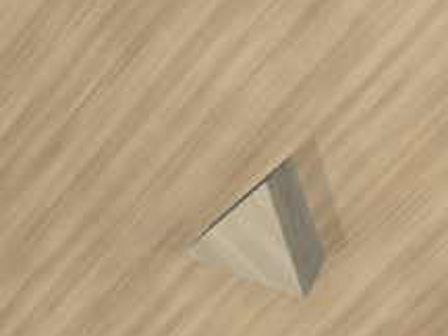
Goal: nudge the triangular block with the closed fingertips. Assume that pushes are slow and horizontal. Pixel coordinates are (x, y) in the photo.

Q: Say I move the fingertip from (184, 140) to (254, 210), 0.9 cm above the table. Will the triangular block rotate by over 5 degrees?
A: No.
